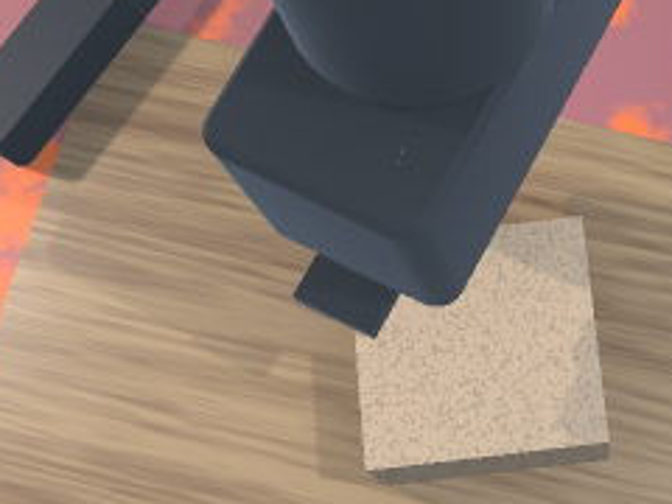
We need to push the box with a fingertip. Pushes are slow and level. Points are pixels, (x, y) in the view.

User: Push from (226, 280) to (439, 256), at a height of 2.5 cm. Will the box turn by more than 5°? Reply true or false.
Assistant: true
